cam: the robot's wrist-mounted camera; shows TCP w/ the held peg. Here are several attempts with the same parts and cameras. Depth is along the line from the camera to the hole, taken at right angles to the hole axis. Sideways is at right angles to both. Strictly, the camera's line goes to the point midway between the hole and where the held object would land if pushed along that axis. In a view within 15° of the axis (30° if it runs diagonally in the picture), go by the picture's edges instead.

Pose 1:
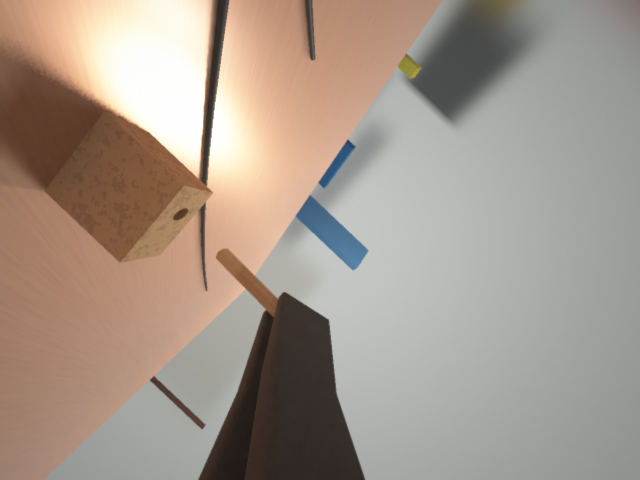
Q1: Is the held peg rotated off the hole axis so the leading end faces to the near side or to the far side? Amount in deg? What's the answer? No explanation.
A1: far side, 4.9°
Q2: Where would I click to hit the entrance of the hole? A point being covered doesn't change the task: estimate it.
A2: (180, 214)
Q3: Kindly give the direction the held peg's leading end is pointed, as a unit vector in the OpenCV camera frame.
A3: [-0.72, -0.69, 0.09]

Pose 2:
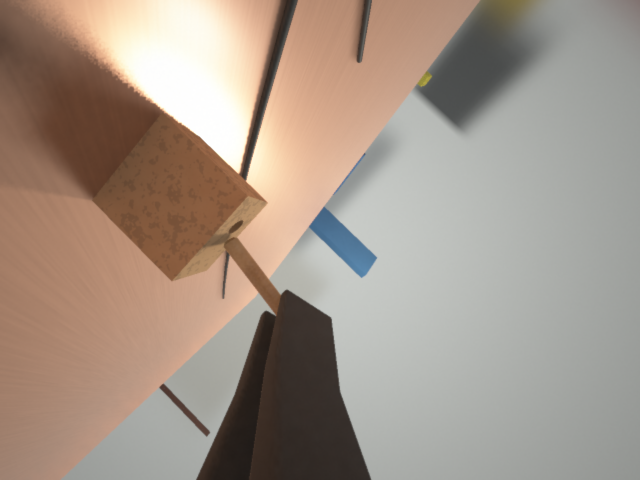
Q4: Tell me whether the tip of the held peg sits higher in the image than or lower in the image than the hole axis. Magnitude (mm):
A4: lower, 5 mm
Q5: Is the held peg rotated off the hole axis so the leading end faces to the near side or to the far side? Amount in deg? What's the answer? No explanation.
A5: near side, 8.0°
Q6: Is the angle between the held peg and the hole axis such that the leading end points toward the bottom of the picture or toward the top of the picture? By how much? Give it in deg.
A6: up, 8.0°
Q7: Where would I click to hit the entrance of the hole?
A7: (235, 227)
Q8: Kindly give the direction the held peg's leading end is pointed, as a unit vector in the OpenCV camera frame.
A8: [-0.59, -0.81, -0.06]

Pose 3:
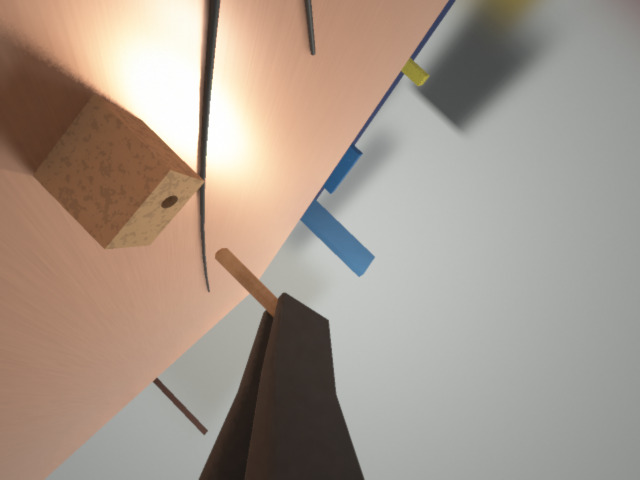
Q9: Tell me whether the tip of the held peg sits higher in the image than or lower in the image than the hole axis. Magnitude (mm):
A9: 0 mm
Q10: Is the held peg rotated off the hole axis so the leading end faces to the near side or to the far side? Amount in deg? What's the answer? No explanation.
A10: 0.0°
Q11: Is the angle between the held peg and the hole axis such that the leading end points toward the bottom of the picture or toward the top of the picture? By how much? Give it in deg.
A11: 0.0°
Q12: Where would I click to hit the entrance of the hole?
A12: (169, 202)
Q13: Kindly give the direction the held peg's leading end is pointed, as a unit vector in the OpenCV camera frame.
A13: [-0.72, -0.70, 0.04]

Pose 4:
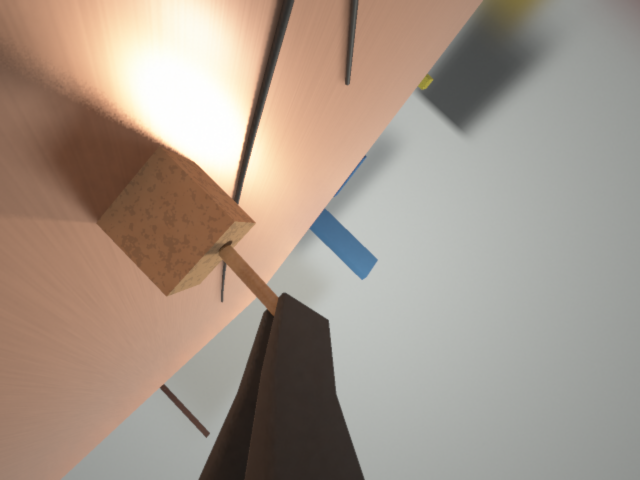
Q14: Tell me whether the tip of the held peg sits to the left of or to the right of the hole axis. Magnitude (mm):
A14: left, 1 mm
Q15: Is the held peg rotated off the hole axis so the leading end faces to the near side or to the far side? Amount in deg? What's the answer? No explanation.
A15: far side, 1.7°
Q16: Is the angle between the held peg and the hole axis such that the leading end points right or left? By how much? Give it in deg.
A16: right, 2.1°
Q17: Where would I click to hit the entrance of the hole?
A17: (225, 246)
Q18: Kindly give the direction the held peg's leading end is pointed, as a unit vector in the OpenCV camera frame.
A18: [-0.69, -0.72, 0.08]

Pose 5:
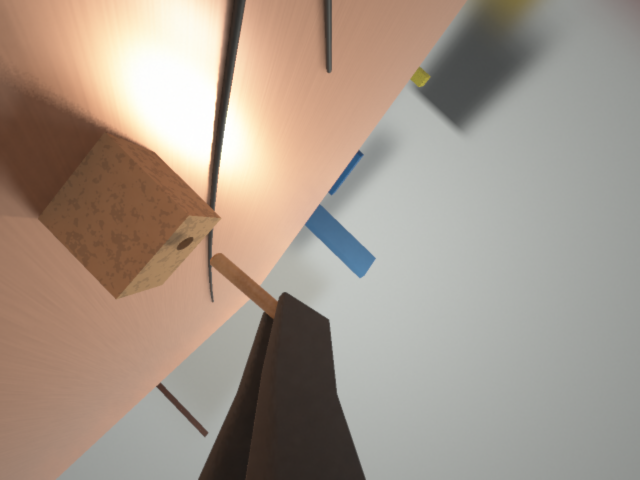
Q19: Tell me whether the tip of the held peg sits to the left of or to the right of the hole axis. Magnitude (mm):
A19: right, 4 mm
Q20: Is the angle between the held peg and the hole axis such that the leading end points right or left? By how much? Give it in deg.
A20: left, 4.0°
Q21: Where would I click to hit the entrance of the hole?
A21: (185, 243)
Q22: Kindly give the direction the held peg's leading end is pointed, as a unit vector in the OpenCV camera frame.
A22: [-0.76, -0.65, 0.02]

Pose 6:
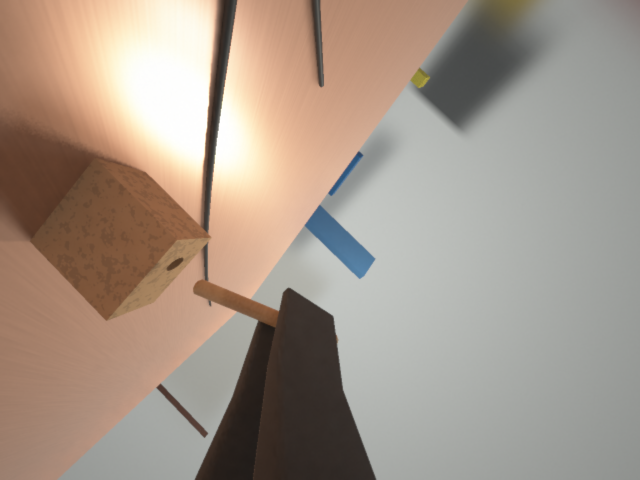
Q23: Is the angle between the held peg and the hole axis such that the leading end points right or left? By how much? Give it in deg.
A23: left, 20.6°
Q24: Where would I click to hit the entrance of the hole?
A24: (175, 264)
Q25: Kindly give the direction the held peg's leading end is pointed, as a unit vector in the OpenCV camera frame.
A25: [-0.92, -0.40, -0.05]

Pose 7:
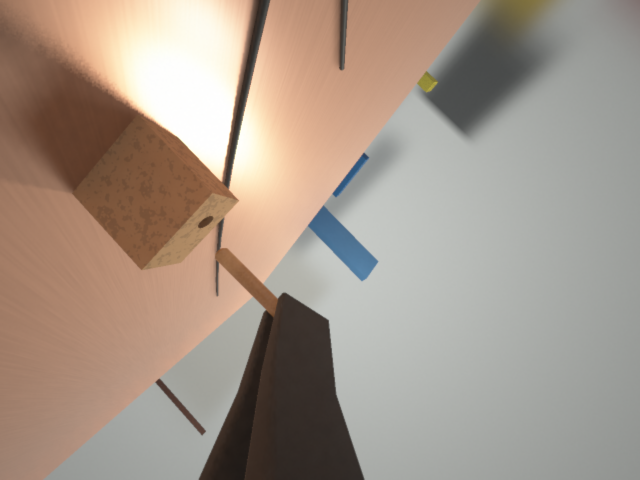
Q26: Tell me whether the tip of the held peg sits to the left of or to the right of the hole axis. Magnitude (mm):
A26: left, 4 mm
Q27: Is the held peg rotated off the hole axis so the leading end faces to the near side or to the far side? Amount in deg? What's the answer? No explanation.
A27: near side, 0.3°
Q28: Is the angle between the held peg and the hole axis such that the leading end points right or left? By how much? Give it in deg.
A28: left, 1.9°
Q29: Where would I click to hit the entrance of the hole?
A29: (205, 222)
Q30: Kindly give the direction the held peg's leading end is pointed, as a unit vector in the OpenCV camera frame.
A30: [-0.72, -0.70, 0.04]

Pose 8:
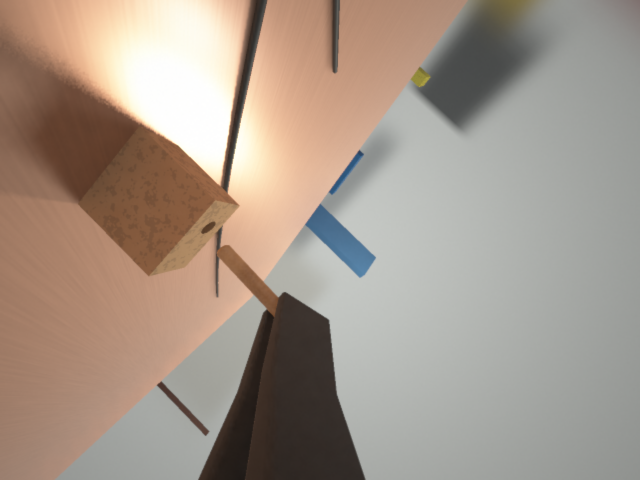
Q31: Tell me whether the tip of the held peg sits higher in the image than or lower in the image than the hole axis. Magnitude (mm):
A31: lower, 2 mm
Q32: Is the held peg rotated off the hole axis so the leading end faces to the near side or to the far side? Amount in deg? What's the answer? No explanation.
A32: near side, 1.5°
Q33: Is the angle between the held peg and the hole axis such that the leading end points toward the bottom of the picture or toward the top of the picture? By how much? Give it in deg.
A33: up, 1.9°
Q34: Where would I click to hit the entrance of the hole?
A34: (208, 227)
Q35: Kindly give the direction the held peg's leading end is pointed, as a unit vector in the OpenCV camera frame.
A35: [-0.69, -0.72, 0.02]
